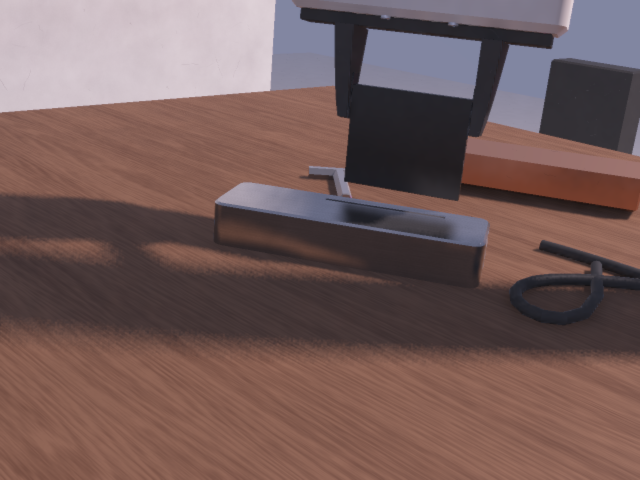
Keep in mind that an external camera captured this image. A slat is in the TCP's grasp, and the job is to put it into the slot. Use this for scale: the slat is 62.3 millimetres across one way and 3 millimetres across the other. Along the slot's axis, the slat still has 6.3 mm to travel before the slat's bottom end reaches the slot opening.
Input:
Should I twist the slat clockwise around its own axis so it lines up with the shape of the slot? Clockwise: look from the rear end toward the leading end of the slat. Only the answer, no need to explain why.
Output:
No

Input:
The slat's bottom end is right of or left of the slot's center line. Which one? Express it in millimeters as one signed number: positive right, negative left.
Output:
7.3

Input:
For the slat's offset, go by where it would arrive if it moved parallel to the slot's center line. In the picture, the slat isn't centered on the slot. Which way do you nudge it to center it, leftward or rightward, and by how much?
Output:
Leftward, 7.3 mm

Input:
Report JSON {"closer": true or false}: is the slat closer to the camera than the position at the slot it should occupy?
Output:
{"closer": false}

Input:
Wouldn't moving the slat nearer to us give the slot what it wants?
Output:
Yes

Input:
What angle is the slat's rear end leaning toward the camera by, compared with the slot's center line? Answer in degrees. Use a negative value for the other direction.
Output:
0
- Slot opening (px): x=384, y=207
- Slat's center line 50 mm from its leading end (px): x=411, y=96
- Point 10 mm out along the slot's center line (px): x=386, y=189
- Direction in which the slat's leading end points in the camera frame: [-0.08, 0.94, 0.34]
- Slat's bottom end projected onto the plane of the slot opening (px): x=398, y=202
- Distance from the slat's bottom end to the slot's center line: 15.0 mm
